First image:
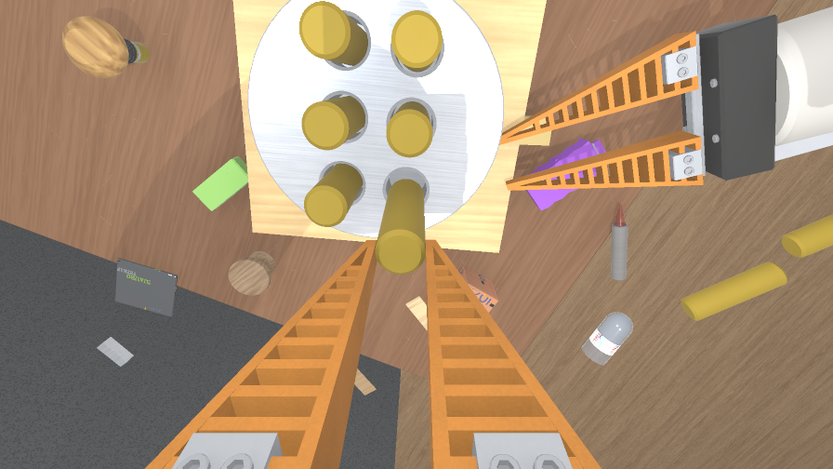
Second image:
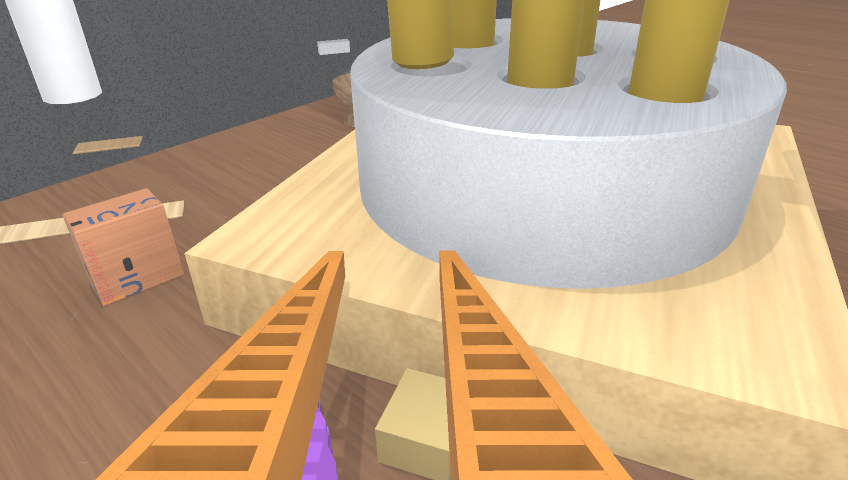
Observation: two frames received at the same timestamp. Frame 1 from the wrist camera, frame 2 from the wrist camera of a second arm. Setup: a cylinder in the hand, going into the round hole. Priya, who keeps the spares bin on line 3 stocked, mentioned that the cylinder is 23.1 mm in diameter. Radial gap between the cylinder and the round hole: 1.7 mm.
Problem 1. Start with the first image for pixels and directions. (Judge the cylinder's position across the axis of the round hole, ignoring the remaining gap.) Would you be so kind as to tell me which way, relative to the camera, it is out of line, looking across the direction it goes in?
Away from the camera

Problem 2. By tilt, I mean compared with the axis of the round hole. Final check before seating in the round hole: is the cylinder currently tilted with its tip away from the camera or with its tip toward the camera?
It is tilted with its tip 3° toward the camera.

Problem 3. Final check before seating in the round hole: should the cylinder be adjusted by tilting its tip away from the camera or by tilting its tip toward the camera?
It should be adjusted by tilting its tip 3° away from the camera.
